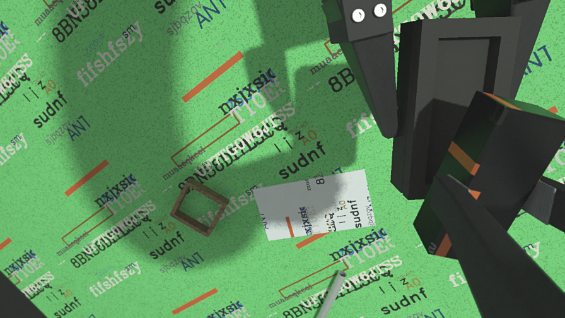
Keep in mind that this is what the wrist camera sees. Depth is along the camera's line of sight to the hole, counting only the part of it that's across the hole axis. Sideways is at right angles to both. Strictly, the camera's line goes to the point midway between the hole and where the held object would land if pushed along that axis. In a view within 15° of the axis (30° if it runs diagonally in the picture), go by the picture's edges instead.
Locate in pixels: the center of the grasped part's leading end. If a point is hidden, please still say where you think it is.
(468, 168)
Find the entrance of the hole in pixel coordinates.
(460, 114)
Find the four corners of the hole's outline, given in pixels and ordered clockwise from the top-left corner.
(438, 37), (501, 36), (480, 181), (424, 184)
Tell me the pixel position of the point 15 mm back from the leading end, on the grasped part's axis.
(487, 188)
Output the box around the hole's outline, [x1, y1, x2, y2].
[424, 36, 501, 184]
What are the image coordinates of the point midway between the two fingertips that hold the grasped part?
(483, 190)
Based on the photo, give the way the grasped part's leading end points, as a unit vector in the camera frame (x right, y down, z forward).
[0.02, -0.43, 0.90]
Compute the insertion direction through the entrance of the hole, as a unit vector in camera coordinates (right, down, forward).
[-0.06, -0.29, 0.96]
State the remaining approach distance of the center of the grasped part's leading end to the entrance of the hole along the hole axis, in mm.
13.5 mm
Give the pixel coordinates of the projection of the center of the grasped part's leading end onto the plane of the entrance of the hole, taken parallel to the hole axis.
(450, 158)
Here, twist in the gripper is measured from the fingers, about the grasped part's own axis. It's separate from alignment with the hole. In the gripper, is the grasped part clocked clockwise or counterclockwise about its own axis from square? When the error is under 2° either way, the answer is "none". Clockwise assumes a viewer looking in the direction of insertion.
clockwise
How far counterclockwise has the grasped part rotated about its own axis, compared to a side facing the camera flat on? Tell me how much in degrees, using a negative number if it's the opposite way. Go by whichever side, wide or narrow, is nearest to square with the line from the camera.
29
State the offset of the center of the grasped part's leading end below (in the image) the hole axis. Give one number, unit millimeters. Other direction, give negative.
17.9
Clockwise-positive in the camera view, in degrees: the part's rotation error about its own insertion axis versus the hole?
14°
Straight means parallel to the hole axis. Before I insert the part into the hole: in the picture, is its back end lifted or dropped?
Dropped
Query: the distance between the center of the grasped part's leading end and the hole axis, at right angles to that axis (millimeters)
18.8
